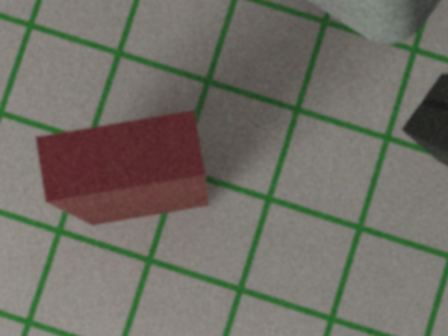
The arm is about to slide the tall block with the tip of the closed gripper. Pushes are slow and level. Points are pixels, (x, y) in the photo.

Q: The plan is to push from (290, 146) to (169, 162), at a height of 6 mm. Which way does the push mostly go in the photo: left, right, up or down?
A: left

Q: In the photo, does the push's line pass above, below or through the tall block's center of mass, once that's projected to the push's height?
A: Above it

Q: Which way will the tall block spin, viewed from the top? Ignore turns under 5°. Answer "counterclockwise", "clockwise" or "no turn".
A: counterclockwise
